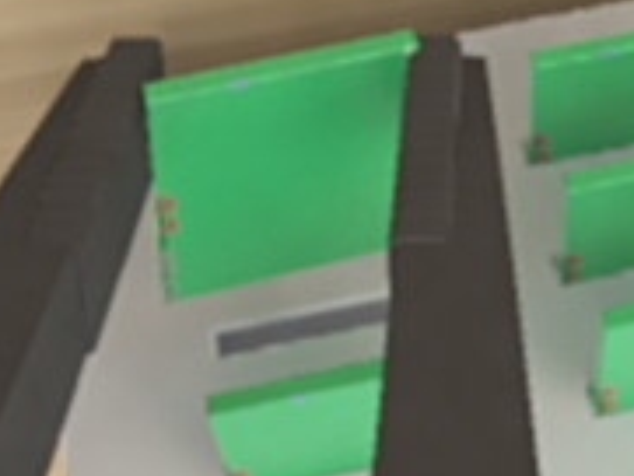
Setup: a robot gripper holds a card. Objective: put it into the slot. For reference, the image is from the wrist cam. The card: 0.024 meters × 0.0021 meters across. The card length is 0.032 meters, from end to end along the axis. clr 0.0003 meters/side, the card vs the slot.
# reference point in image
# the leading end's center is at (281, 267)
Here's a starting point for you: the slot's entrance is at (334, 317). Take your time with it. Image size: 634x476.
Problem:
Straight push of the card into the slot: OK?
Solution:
Not yet. Tilt the card's tail end 8° to the left and 6° toward the viewer, pivoting on its leading end. Roll it 6° clockwise, as seen from its tail end. Move the card 4 mm to the right and 3 mm toward the viewer. Then push it straight in.
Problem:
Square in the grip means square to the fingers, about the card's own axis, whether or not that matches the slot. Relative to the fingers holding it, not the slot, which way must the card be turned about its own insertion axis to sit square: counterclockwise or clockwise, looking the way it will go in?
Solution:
Clockwise
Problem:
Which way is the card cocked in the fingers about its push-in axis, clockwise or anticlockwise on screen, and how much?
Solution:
anticlockwise, 19°
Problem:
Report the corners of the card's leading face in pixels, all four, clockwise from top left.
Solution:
(159, 287), (392, 231), (398, 248), (163, 305)
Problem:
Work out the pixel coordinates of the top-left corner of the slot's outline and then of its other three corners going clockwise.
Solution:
(214, 331), (448, 281), (453, 304), (217, 355)
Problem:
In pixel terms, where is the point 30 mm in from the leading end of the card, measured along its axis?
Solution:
(282, 78)
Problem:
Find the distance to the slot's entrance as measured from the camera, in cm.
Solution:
18.1 cm
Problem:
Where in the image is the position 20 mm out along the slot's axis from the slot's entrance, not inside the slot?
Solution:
(316, 230)
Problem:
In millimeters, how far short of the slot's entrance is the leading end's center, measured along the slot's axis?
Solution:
8 mm
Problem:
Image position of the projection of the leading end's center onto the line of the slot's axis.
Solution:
(327, 286)
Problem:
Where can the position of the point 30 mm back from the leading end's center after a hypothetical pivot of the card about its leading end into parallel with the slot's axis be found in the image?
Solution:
(243, 116)
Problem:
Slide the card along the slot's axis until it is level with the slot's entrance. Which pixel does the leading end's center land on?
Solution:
(289, 298)
